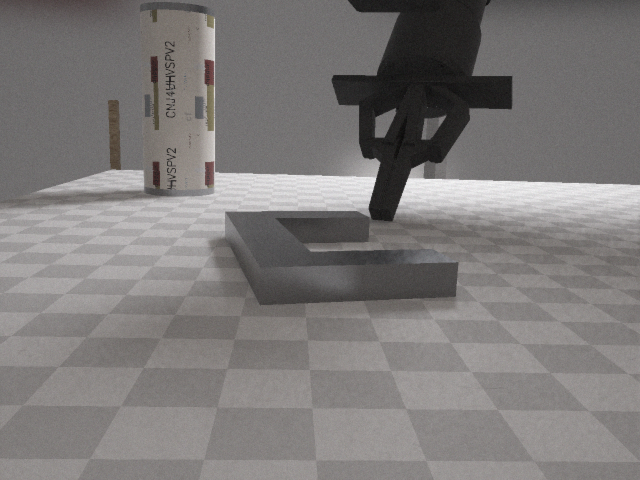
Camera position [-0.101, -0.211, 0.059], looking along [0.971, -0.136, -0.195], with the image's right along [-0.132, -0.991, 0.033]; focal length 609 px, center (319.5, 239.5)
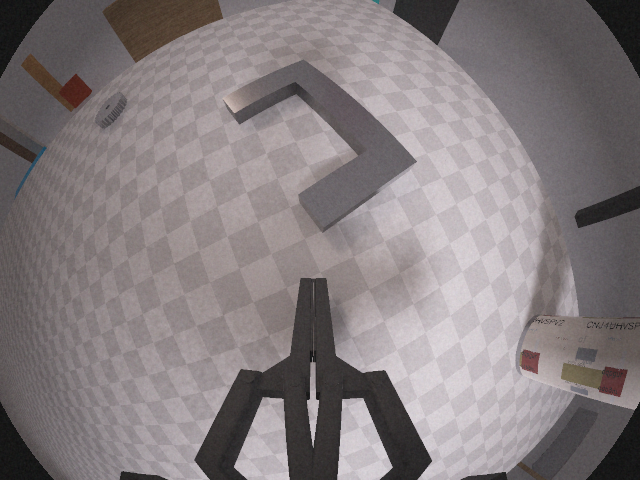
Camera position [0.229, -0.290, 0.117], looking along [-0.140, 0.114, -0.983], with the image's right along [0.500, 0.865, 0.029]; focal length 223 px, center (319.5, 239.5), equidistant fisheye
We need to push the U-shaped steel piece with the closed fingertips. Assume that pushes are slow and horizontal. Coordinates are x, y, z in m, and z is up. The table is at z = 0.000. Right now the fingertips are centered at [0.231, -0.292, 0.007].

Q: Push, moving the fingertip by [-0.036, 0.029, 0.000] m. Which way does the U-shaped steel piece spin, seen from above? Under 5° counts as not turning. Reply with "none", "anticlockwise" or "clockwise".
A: none

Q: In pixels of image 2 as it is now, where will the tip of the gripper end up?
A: [327, 197]

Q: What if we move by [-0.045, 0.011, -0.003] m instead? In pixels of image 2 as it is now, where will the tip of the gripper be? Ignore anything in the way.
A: [289, 201]

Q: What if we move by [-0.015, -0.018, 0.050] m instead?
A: [230, 274]

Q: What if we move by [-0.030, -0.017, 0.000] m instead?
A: [254, 250]

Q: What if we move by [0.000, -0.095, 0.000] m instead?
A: [172, 358]
